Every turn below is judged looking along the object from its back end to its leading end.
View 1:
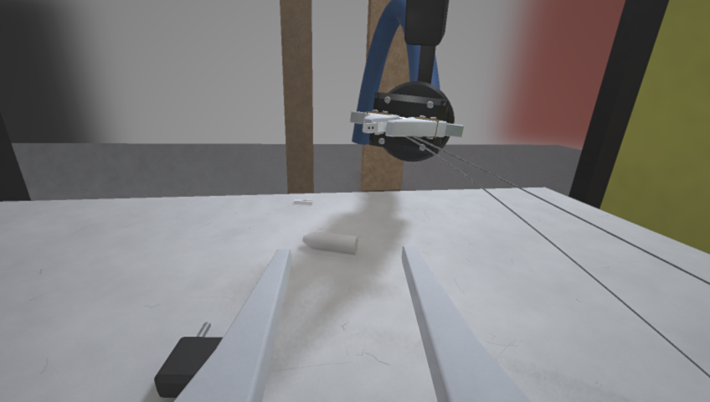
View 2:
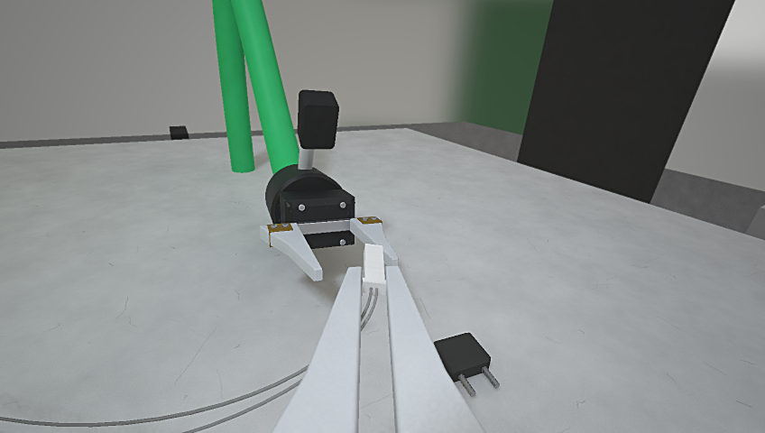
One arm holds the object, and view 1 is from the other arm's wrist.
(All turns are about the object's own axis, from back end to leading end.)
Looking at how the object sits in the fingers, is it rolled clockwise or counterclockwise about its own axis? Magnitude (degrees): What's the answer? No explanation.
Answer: clockwise, 10°
